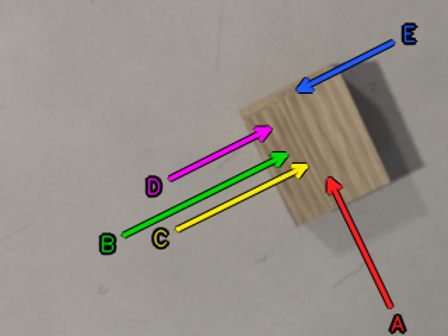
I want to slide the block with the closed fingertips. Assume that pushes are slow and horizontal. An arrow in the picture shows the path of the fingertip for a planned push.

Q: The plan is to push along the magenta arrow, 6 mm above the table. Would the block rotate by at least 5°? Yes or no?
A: Yes
